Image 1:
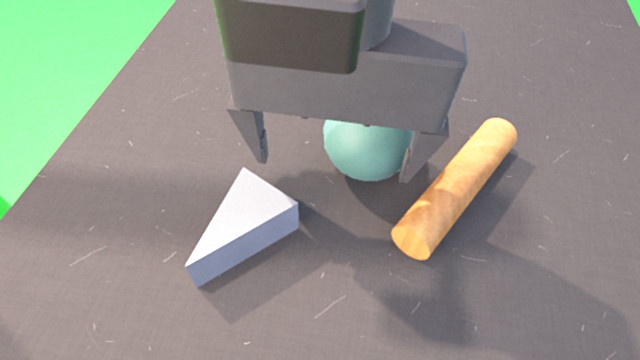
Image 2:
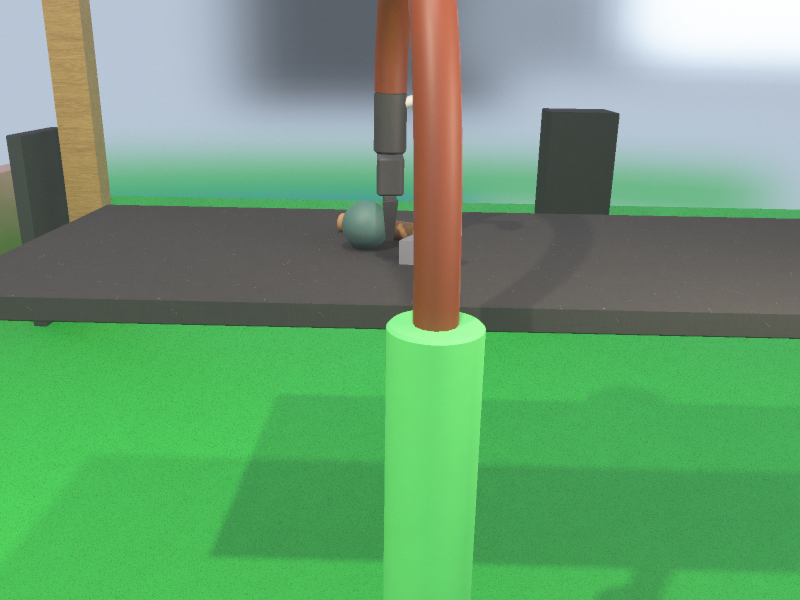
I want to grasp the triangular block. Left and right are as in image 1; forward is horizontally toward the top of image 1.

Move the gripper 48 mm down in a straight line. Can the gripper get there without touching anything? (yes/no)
no
